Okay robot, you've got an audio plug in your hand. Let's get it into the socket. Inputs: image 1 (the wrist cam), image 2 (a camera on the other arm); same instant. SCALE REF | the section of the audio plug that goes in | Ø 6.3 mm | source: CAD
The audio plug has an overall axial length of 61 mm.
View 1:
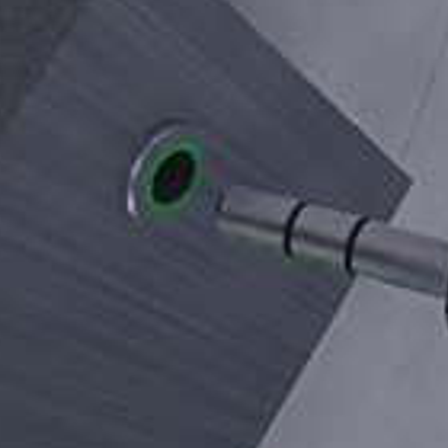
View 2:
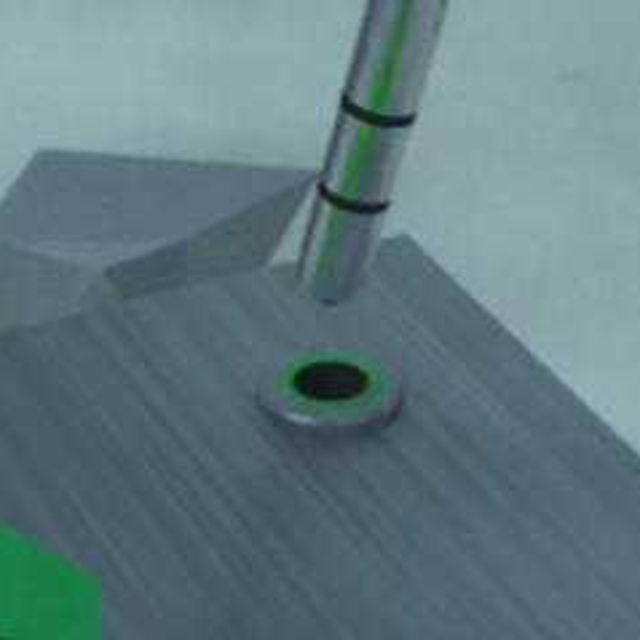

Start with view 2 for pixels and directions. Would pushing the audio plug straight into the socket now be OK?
No. Tilt the audio plug's rear end 13 degrees to the left, pivoting on its tip. Shift the audio plug 0.7 mm to the right. Then push it straight in.
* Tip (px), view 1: (225,210)
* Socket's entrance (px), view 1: (173,177)
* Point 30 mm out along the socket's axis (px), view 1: (378,284)
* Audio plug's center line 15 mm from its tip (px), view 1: (345,242)
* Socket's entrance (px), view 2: (330,381)
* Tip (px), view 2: (325,291)
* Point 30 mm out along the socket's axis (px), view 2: (343,46)
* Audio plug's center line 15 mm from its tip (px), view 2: (372,126)
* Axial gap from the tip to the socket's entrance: 8.7 mm
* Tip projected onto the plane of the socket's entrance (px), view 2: (322,380)
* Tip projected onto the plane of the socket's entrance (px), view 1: (168,180)
